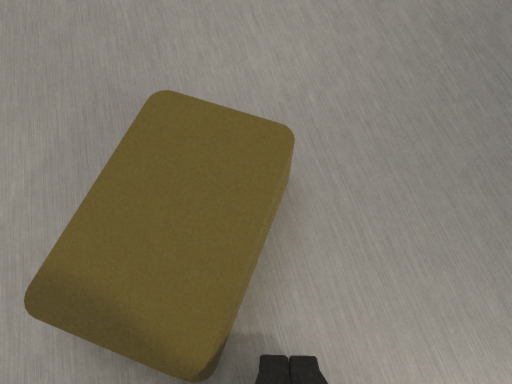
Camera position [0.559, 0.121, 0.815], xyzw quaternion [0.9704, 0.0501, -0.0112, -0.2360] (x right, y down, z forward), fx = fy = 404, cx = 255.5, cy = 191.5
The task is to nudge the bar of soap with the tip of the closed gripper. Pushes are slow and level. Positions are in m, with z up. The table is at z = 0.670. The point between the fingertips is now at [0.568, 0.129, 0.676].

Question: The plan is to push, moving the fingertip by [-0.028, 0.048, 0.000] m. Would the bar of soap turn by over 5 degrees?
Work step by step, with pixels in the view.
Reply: The push goes from [287, 375] to [222, 226].
In the view, it goes mostly up.
The center of mass is at [179, 224]. Projected to the push's height, it's at [182, 232].
The push's line passes right of the center of mass.
Pushing up, right of the center of mass, turns it counterclockwise.
Answer: Yes.
